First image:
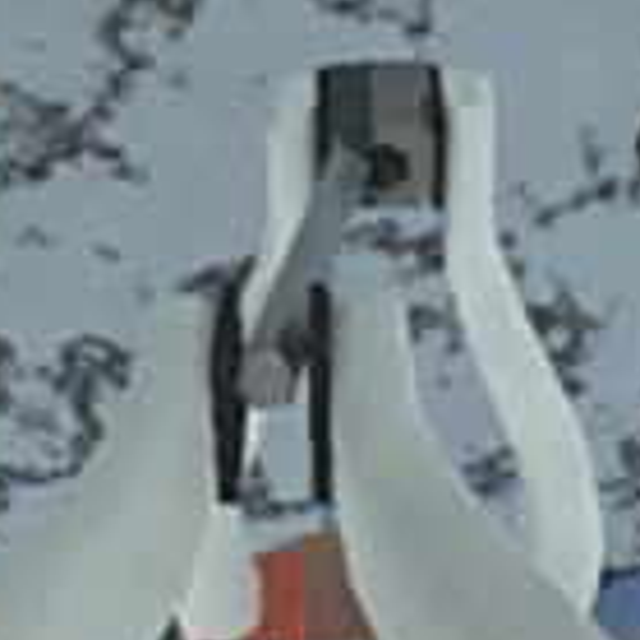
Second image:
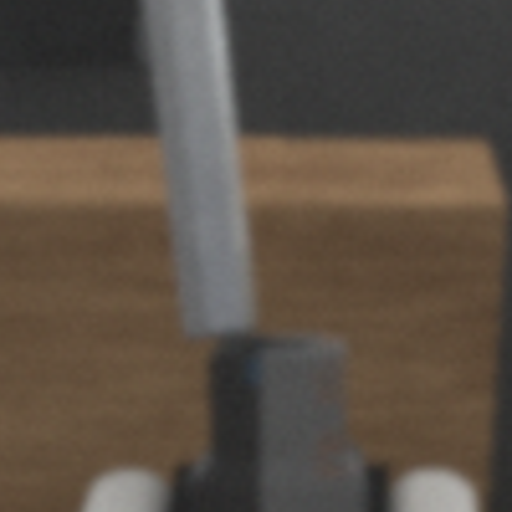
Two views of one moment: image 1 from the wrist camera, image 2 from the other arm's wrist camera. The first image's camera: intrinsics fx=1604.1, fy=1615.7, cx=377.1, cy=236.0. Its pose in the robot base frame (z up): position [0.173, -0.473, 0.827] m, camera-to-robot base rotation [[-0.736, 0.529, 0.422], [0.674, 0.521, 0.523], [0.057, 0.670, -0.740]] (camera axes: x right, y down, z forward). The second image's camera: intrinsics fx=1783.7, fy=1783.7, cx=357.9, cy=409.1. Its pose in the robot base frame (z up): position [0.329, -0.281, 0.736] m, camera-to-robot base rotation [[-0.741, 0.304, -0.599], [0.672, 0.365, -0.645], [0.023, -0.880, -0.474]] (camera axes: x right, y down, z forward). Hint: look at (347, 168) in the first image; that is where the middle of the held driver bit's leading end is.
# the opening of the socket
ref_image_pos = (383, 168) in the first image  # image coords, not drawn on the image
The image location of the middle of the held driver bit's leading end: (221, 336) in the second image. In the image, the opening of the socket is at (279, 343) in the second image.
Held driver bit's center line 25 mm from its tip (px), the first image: (324, 229)
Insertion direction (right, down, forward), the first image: [-0.03, -0.39, 0.92]
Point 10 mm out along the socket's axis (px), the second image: (278, 211)
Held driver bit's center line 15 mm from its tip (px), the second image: (198, 138)
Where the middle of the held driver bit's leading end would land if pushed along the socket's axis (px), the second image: (221, 342)
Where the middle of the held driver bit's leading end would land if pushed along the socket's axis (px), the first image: (347, 167)
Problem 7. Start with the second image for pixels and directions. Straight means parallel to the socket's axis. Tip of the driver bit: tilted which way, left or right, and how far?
6° to the right
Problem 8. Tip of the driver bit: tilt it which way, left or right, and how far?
6° to the left
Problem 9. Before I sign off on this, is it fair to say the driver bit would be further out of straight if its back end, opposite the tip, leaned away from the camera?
Yes
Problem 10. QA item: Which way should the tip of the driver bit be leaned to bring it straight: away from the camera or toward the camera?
The tip should be leaned 6° away from the camera.
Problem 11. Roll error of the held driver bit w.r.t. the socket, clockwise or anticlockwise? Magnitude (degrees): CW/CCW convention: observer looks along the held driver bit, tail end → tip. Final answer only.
15° clockwise
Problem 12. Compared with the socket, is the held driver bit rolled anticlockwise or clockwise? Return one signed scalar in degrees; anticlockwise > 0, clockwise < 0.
-15
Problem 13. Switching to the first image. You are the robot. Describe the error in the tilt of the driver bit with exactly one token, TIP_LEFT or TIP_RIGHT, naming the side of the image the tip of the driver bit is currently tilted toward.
TIP_RIGHT
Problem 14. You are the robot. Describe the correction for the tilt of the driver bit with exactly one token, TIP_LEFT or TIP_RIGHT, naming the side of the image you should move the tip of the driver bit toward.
TIP_LEFT
